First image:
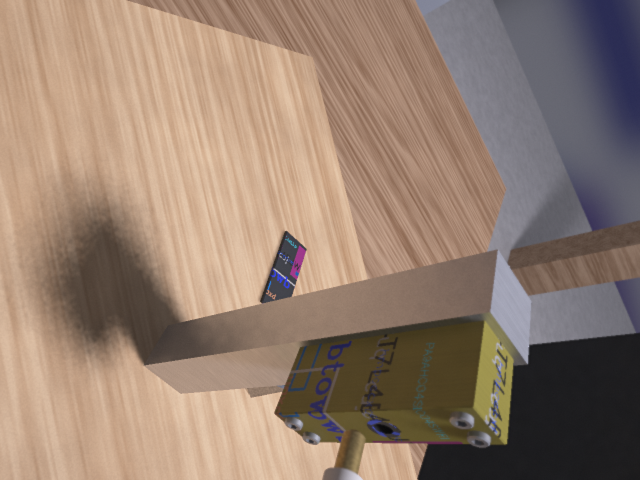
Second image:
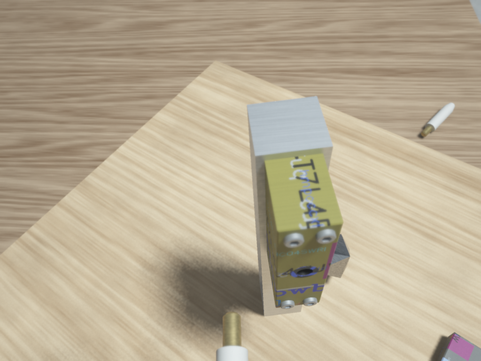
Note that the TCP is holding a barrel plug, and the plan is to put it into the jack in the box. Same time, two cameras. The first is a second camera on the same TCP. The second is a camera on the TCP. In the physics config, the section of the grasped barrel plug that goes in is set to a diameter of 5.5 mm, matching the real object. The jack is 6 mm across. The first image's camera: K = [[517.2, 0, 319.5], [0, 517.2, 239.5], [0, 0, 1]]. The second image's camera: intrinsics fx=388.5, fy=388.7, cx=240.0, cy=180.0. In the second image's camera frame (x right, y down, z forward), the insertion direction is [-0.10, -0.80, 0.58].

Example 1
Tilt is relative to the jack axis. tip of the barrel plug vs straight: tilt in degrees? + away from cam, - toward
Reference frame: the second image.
+6°
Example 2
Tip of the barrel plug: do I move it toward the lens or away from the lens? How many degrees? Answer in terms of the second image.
Toward the lens, 6°
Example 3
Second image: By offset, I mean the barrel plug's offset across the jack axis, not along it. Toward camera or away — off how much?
14.6 mm toward the camera.
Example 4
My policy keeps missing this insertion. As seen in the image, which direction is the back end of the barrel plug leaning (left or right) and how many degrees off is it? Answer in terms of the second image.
Left, 4 degrees
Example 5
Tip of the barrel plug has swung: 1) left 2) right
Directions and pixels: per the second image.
2
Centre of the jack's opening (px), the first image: (383, 428)
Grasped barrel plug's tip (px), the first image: (354, 433)
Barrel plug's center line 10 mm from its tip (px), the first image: (344, 474)
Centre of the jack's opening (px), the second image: (304, 272)
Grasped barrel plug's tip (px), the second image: (231, 314)
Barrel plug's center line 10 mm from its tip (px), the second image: (232, 347)
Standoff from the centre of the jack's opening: 15.7 mm
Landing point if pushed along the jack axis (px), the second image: (227, 266)
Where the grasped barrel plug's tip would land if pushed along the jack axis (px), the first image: (371, 375)
